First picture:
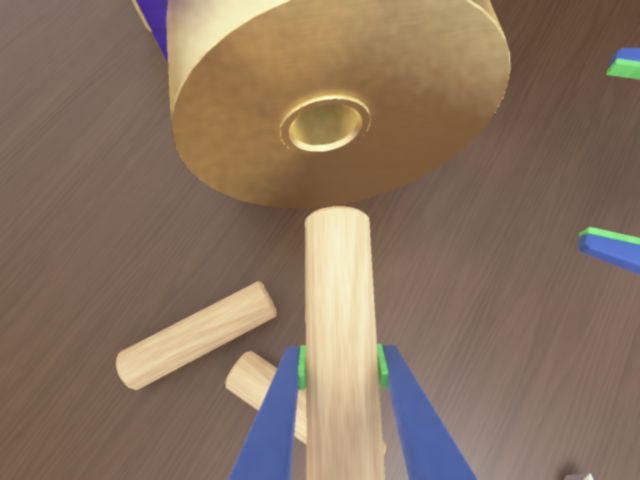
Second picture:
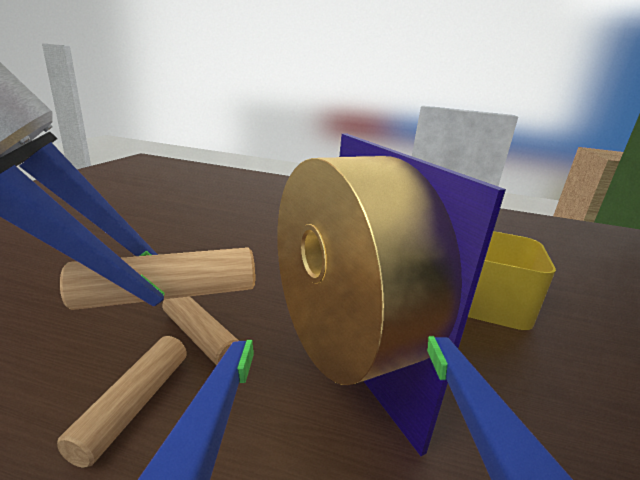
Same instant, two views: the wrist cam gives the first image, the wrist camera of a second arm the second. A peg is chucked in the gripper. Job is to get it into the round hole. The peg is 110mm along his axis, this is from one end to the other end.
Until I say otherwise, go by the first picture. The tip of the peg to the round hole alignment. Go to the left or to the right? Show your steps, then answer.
Leading end at x=336, y=217, round hole at x=325, y=129
Gap along the axis ≈ 43.4 mm
Pushed straight in, it lands at x=321, y=137
Its miss has a component of 5.9 px to the left
Scale that way ≈ 2.07 px/mm
Offset = 5.9 / 2.07 = 2.9 mm
So: right
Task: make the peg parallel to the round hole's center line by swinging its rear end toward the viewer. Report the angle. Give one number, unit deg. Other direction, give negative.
0
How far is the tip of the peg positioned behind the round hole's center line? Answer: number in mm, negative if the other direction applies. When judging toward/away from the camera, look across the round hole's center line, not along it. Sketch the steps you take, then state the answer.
The first picture: leading end at x=336, y=217, round hole at x=325, y=129
The second picture: leading end at x=252, y=268, round hole at x=311, y=253
Let g be the gap along the axis, d the offset away from the first picture's camera, and s the offset to the right in the first picture
s ≈ -2.9 mm
In the first picture it looks 38.4 mm out along the axis: 0.82 g + 0.58 d + 0.01 s = 38.4
In the second picture it looks 3.6 mm across the axis (down is positive): 0.91 d + 0.4 s = 3.6
Solving: g = 43.2 mm, d = 5.2 mm
So: 5.2
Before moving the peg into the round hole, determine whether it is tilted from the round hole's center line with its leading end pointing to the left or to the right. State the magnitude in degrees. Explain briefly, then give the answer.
Leading end at x=336, y=217
50 mm back along its center line: x=340, y=330
If it were straight, that would be at x=358, y=328
The difference has a component of 18.1 px to the left
At about 2.43 px/mm, that's 18.1 / 2.43 = 7.4 mm
Its rear end leans asin(7.4 / 50) = 9° that way, so its leading end points to the right
So: right, 9°
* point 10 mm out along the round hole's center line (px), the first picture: x=329, y=147
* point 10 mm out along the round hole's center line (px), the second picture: x=298, y=255
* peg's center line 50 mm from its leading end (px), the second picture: x=174, y=275
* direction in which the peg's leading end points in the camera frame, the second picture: [0.95, -0.08, 0.31]
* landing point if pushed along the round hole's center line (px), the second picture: x=309, y=259
